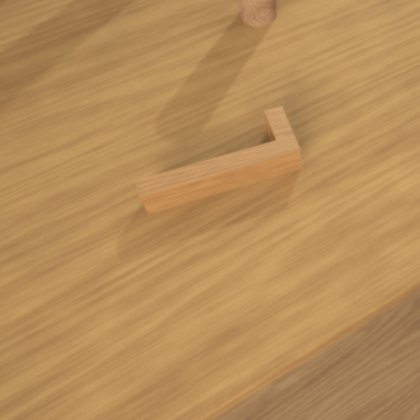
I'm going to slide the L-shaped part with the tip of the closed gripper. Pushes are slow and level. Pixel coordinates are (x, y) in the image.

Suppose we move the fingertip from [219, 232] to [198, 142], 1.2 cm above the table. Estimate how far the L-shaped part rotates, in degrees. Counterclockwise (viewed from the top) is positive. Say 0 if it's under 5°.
-44
